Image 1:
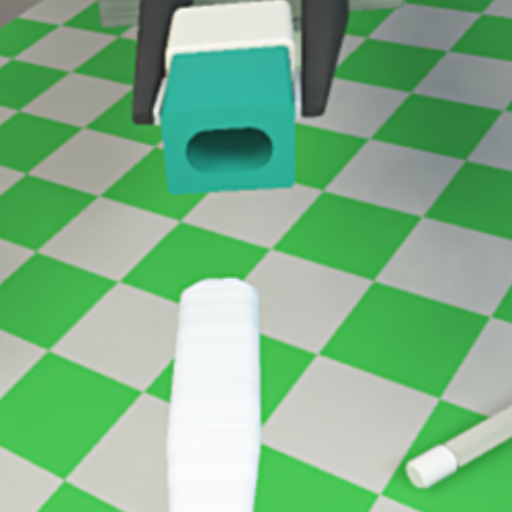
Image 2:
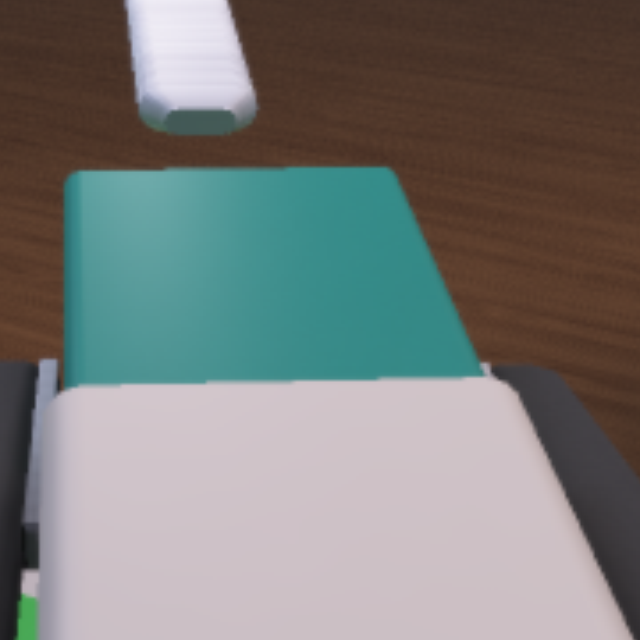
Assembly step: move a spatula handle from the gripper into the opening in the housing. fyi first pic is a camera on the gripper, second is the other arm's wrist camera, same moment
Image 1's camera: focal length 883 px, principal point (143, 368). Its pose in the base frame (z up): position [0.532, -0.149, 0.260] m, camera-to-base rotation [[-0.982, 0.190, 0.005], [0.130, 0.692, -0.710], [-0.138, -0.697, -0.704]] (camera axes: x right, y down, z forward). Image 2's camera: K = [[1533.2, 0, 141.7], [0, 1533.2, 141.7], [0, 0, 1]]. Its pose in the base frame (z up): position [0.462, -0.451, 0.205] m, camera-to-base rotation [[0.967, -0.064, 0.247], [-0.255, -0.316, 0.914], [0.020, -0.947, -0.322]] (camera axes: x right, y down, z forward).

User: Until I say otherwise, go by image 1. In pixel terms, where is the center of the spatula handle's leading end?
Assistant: (219, 286)

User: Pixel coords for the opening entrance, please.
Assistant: (229, 150)

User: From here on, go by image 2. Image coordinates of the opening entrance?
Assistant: (228, 270)

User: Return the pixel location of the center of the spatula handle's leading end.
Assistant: (200, 121)

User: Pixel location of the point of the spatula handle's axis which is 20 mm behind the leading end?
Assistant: (188, 61)

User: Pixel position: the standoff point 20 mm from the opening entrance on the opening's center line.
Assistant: (210, 176)

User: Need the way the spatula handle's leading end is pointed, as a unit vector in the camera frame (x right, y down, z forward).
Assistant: [0.05, 0.42, -0.91]

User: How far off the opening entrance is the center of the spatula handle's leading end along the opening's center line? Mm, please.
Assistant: 47.0 mm

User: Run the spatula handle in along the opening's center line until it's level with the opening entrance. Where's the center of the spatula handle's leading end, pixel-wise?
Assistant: (240, 323)

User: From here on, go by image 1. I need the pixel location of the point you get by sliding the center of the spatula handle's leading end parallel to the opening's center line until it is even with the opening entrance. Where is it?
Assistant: (224, 173)

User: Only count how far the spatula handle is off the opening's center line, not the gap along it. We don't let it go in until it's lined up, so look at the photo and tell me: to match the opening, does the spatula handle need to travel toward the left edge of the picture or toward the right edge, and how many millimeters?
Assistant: Toward the right edge, 0.8 mm

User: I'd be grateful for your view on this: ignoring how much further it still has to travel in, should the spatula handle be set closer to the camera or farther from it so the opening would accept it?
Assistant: closer

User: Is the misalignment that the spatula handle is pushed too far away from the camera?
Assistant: Yes

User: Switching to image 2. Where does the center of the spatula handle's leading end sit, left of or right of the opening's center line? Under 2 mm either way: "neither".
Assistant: neither
